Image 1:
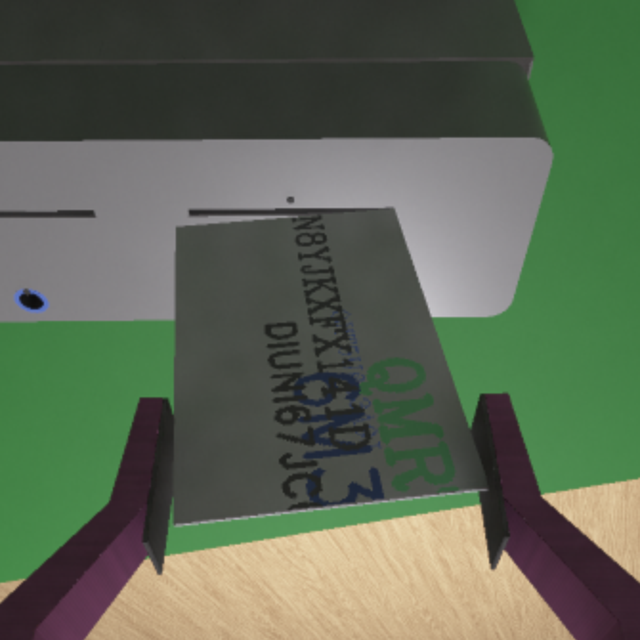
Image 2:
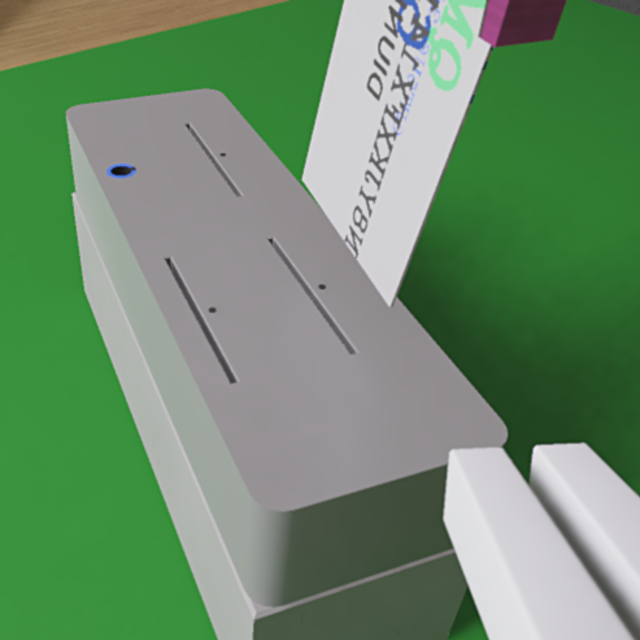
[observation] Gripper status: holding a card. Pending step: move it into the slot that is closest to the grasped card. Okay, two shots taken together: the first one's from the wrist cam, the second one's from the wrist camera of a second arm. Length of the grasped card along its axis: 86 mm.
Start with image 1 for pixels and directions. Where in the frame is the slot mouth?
(291, 211)

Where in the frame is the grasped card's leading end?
(286, 218)

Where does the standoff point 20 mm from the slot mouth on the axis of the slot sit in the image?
(289, 262)

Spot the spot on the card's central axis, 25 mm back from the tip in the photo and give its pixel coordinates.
(296, 281)

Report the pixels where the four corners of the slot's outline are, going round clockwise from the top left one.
(191, 210), (390, 208), (390, 213), (192, 215)

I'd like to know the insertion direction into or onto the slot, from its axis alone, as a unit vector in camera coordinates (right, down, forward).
[-0.01, -0.81, 0.58]

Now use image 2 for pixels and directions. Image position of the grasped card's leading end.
(343, 238)

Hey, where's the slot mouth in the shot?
(308, 290)

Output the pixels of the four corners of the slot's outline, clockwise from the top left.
(268, 239), (273, 238), (355, 350), (350, 351)

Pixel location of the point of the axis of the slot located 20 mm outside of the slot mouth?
(315, 227)

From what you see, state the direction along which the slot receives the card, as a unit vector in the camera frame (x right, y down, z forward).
[-0.03, 0.75, 0.66]

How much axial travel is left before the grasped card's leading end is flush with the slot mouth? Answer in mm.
14.4 mm

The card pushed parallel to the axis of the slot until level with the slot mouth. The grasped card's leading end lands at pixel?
(337, 282)

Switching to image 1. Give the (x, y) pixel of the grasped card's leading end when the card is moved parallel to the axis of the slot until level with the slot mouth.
(287, 182)

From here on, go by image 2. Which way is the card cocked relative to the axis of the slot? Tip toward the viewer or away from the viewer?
Away

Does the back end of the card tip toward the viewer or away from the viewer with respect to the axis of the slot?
Toward

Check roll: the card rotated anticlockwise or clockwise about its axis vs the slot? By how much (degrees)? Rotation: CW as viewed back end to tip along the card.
0°

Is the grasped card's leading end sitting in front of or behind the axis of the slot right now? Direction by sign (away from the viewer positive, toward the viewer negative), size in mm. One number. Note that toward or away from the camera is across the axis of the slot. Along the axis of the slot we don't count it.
+5.0

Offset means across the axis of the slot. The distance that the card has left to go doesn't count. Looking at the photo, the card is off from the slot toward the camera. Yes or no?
No

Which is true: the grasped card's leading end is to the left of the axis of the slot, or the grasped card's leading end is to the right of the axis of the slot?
Right

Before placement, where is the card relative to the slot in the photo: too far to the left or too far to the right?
It's too far to the right.

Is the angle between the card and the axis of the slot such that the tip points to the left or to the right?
Left

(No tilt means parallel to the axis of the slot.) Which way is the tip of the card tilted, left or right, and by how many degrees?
Left, 7 degrees
